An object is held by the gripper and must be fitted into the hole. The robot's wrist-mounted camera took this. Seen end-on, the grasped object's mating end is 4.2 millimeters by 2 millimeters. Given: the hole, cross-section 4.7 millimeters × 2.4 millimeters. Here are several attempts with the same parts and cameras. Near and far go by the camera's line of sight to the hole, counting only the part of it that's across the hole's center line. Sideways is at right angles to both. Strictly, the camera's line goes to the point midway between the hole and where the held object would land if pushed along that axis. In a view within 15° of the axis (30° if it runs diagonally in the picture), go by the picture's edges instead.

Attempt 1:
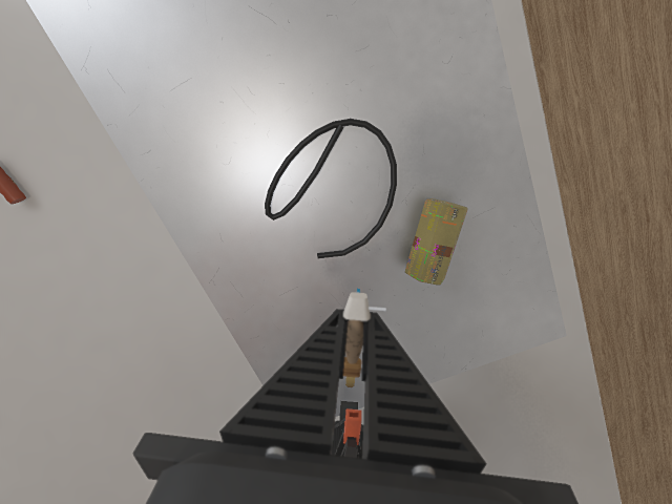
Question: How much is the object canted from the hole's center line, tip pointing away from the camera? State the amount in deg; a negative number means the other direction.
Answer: 0
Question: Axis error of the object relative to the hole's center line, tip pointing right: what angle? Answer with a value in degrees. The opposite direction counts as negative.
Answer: 0
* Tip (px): (349,386)
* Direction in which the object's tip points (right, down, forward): [-0.04, 0.84, 0.54]

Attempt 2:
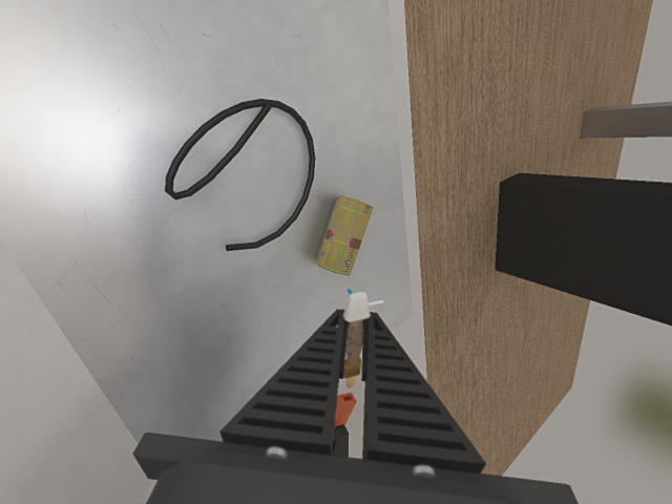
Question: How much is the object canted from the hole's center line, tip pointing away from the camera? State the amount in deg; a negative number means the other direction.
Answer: 15
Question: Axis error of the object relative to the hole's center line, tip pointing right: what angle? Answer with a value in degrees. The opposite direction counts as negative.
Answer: 12
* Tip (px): (349,386)
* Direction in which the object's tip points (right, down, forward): [-0.04, 0.84, 0.54]

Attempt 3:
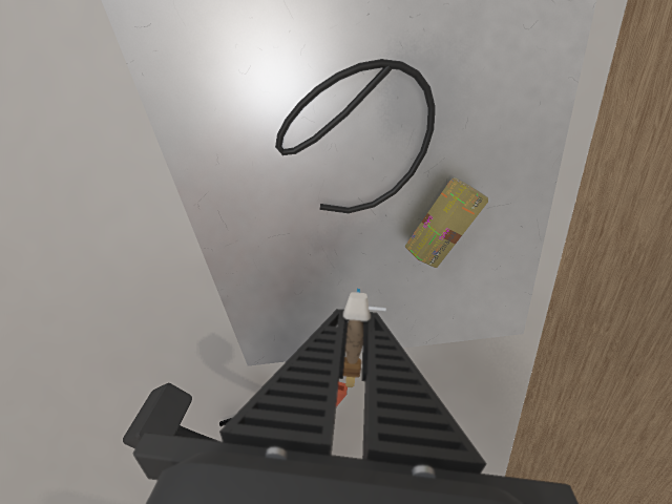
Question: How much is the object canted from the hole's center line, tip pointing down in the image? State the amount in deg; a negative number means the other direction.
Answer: 12
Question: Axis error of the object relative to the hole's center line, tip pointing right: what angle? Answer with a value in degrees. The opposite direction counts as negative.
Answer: 15
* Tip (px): (349,386)
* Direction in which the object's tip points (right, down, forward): [-0.04, 0.84, 0.54]

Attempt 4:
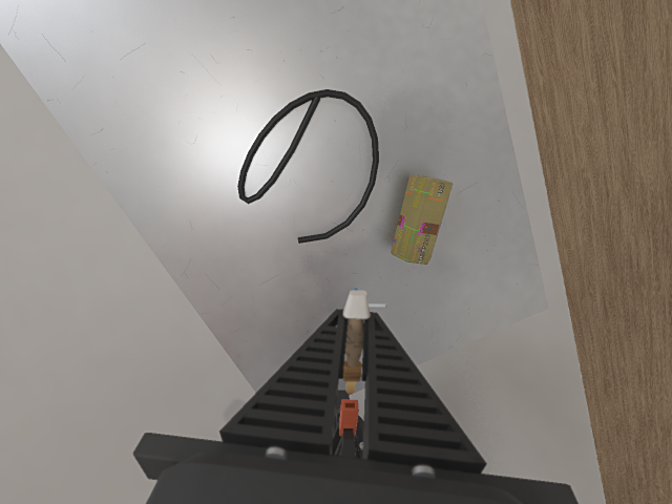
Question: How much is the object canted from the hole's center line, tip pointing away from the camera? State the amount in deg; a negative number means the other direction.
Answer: -7
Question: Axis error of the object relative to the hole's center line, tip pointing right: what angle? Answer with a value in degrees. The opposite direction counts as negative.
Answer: 1
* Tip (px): (350,393)
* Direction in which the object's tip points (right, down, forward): [-0.03, 0.89, 0.46]

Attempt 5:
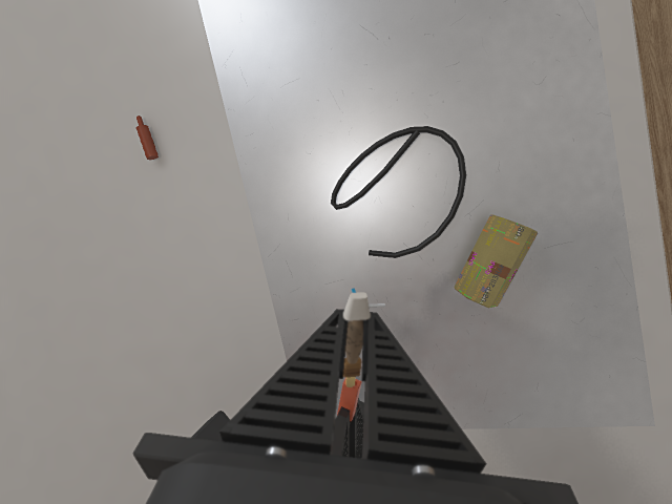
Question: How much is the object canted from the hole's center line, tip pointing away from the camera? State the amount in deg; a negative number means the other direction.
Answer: 8
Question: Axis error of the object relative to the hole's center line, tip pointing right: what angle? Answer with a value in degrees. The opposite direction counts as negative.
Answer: 4
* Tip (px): (349,386)
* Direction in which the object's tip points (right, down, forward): [-0.04, 0.84, 0.54]

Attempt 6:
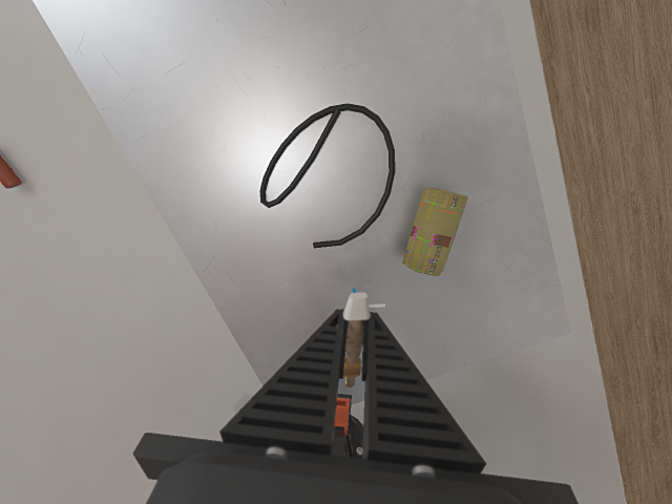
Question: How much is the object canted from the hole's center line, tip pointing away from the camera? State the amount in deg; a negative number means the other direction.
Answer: 0
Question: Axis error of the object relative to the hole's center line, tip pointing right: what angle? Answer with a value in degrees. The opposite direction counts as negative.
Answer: 0
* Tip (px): (349,386)
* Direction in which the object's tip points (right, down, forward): [-0.04, 0.84, 0.54]

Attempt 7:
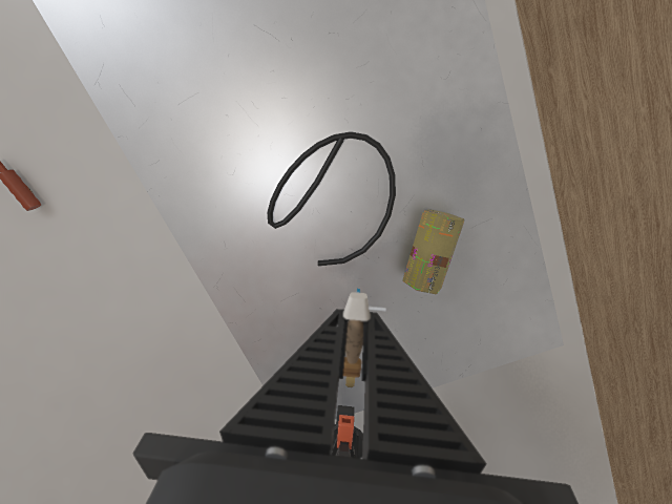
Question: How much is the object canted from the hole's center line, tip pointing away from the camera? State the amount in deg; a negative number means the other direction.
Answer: 0
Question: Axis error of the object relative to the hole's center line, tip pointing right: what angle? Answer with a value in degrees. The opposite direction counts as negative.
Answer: 0
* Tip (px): (349,386)
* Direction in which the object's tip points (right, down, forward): [-0.04, 0.84, 0.54]

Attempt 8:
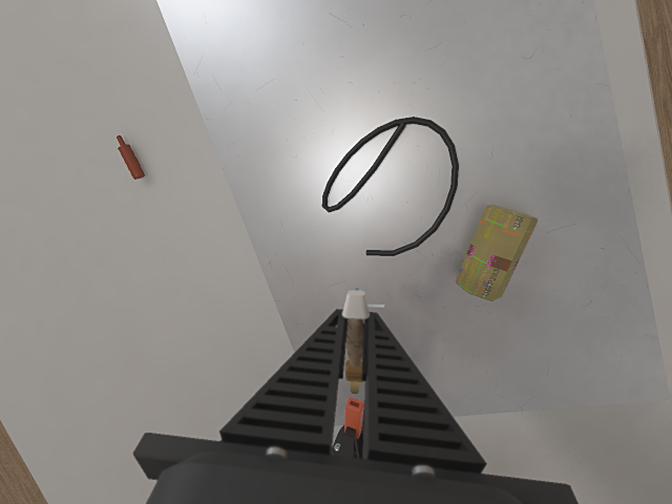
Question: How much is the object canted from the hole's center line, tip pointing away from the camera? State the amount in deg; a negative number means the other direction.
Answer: -2
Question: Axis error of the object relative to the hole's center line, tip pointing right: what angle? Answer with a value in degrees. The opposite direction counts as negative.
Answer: 2
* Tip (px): (354,393)
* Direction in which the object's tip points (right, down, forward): [0.02, 0.89, 0.46]
